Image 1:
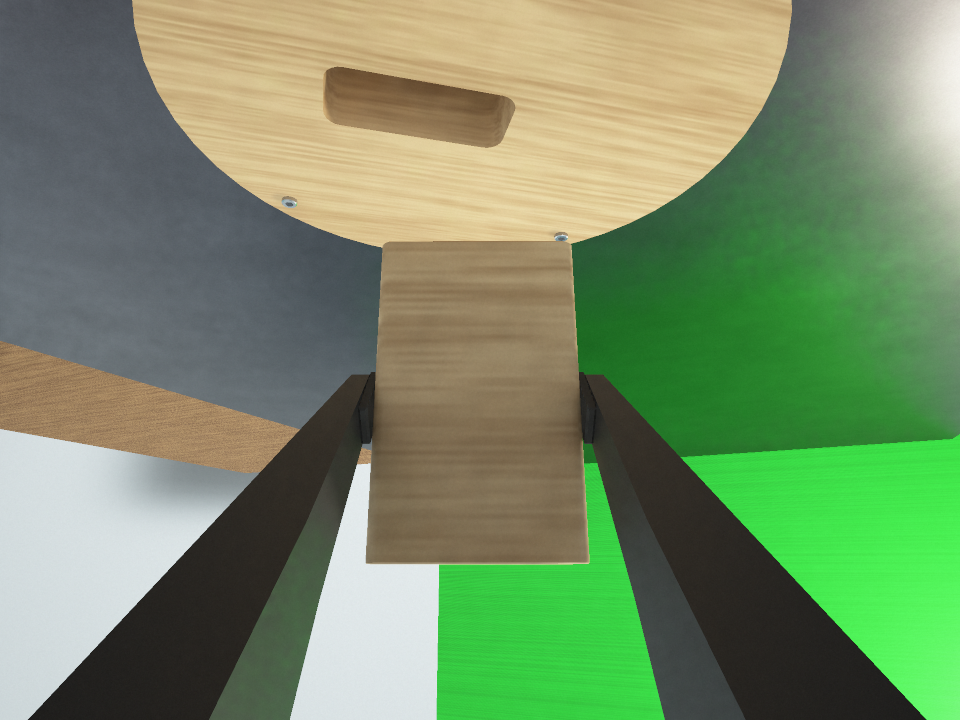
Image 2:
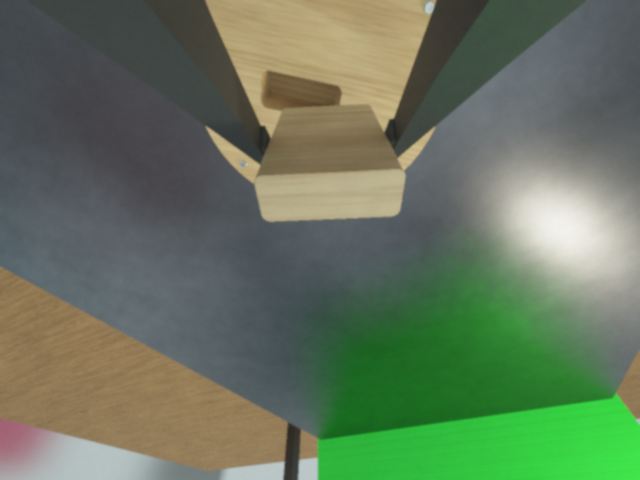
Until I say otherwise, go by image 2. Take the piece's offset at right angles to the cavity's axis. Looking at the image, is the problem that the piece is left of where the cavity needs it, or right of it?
It's right of it.
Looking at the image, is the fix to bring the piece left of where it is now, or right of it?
The fix is to bring it left.
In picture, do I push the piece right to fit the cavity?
No
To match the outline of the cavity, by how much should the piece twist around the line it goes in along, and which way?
Clockwise, 13.6°.
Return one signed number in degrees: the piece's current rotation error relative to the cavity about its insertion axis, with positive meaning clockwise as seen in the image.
-13.6
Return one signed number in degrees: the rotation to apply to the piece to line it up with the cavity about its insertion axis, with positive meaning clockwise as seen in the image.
13.6
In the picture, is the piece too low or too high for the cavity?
It's too low in the picture.
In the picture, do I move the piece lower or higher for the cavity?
Move it higher in the picture.
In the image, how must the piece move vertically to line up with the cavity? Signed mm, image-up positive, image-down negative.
+3.1 mm
